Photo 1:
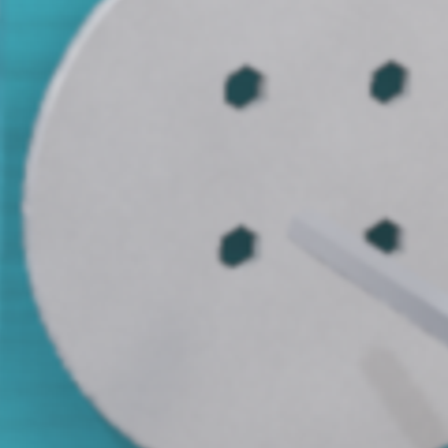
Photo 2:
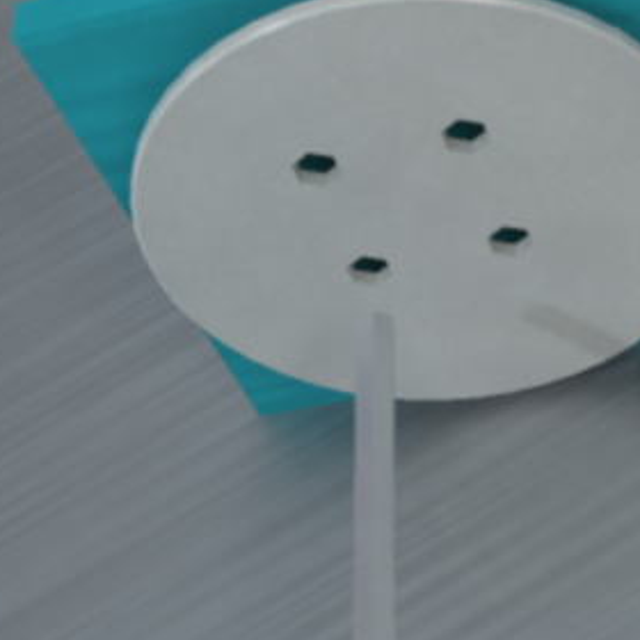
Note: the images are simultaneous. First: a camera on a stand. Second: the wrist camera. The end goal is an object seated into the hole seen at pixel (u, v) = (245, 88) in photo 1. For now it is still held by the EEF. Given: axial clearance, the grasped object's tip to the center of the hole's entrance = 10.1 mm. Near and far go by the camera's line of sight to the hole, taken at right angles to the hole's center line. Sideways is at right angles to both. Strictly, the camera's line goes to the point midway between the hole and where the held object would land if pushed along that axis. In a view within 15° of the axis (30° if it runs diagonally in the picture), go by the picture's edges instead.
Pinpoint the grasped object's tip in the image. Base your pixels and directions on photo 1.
(305, 227)
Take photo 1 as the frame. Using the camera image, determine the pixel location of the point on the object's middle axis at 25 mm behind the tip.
(421, 303)
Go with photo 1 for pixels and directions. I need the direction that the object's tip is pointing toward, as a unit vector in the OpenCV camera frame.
[-0.29, -0.12, 0.95]
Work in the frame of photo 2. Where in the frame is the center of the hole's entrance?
(316, 169)
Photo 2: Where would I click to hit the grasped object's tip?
(375, 321)
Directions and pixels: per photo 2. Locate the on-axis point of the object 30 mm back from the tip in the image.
(374, 605)
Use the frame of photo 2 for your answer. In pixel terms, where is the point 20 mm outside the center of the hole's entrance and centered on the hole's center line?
(311, 344)
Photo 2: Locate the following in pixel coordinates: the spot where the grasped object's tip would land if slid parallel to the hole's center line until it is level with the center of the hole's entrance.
(375, 237)
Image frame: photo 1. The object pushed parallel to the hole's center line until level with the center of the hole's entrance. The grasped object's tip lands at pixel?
(263, 200)
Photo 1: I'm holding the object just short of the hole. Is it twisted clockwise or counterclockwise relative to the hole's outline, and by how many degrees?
Clockwise, 13 degrees.
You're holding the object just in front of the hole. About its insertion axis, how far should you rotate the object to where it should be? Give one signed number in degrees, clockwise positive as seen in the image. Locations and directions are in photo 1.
-13°
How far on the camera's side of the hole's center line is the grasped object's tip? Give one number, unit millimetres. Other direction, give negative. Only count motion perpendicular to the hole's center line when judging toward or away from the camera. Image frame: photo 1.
-7.0
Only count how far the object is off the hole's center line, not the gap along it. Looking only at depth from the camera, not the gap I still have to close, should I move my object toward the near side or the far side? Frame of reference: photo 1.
Toward the near side.
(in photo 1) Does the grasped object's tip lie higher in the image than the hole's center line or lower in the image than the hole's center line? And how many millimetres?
Lower, 7.7 mm
